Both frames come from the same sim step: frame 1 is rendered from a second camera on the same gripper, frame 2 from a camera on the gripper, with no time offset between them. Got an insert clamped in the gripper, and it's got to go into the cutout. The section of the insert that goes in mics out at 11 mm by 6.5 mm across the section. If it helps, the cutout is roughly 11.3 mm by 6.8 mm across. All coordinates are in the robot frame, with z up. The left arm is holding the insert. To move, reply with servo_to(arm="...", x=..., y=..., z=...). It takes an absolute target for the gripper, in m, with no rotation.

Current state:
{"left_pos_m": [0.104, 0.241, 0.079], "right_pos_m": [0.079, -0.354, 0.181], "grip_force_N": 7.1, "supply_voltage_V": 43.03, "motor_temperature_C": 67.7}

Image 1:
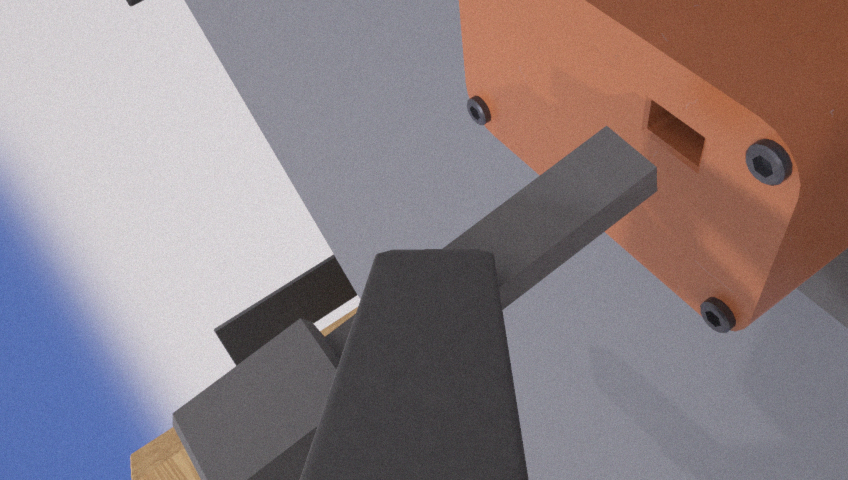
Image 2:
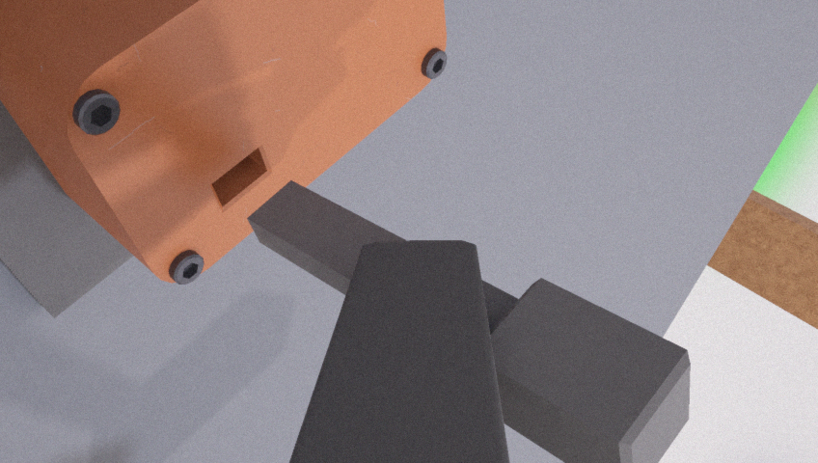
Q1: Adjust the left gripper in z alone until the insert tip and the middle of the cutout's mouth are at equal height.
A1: servo_to(arm="left", x=0.104, y=0.241, z=0.070)
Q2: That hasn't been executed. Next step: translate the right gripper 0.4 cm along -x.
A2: servo_to(arm="right", x=0.075, y=-0.354, z=0.181)
